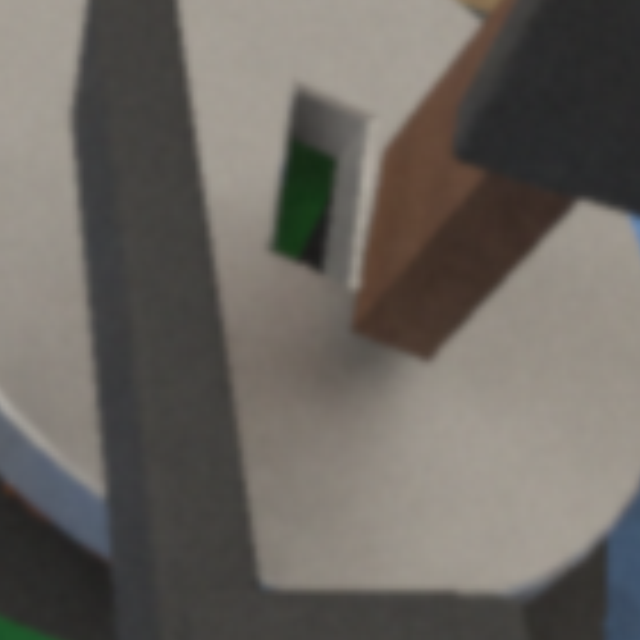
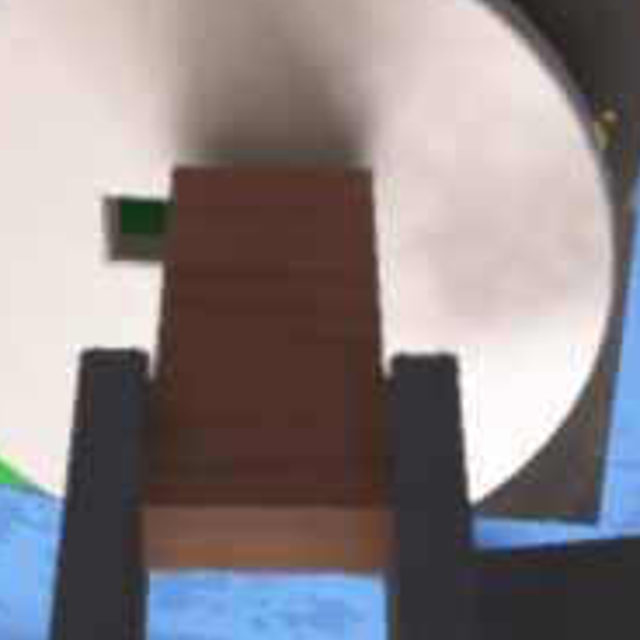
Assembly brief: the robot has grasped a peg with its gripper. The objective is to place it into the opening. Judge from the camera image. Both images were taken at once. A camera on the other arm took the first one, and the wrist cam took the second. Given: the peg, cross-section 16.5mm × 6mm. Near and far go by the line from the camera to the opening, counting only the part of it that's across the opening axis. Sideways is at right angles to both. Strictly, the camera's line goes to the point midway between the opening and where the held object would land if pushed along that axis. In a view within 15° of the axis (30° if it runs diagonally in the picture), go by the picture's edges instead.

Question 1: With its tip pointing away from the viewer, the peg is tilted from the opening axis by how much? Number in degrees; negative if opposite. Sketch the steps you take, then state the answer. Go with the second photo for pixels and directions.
Tip at [272, 198]
30 mm back along its center line: [268, 432]
If it were straight, that would be at [223, 404]
The difference has a component of 17.5 px away from the viewer
At about 11.49 px/mm, that's 17.5 / 11.49 = 1.5 mm
Its rear end leans asin(1.5 / 30) = 3° that way, so its tip points toward the viewer
Answer: -3

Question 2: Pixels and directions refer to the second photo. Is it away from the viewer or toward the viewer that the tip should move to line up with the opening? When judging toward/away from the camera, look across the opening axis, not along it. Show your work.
The second photo: tip at [272, 198], opening at [204, 237]
The first photo: tip at [404, 253], opening at [324, 181]
Let g be the gap along the axis, d the offset away from the second photo's camera, and s the offset to the right in the second photo
s ≈ 4.7 mm
In the second photo it looks -4.7 mm out along the axis: 0.52 g + 0.85 d - 0.02 s = -4.7
In the first photo it looks -0.3 mm out along the axis: 0.74 g - 0.11 d - 0.66 s = -0.3
Solving: g = 2.7 mm, d = -7.1 mm
Answer: Away

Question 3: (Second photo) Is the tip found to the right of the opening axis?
Yes

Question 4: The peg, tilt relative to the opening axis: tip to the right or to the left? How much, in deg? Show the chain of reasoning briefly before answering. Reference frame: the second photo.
Tip at [272, 198]
30 mm back along its center line: [268, 432]
If it were straight, that would be at [223, 404]
The difference has a component of 51.9 px to the right
At about 14.22 px/mm, that's 51.9 / 14.22 = 3.6 mm
Its rear end leans asin(3.6 / 30) = 7° that way, so its tip points to the left
Answer: Left, 7°
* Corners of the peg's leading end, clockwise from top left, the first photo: [382, 150], [456, 179], [428, 362], [349, 331]
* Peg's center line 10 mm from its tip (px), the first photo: [466, 180]
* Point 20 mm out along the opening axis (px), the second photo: [167, 366]
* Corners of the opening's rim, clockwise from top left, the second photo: [105, 198], [302, 210], [301, 275], [108, 262]
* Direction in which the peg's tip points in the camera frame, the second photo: [-0.03, -0.63, 0.78]
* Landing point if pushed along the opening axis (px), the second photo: [275, 182]
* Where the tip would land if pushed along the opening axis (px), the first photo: [386, 273]

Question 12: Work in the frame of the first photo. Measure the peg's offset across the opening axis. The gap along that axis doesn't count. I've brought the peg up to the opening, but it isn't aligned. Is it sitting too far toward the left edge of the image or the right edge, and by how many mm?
The right edge, 7.8 mm

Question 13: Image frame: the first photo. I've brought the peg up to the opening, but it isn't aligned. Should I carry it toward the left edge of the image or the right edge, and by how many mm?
The left edge, 7.8 mm

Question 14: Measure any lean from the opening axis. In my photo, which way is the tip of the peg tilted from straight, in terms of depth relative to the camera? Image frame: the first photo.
Away from the camera

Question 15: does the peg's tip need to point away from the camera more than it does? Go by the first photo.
no
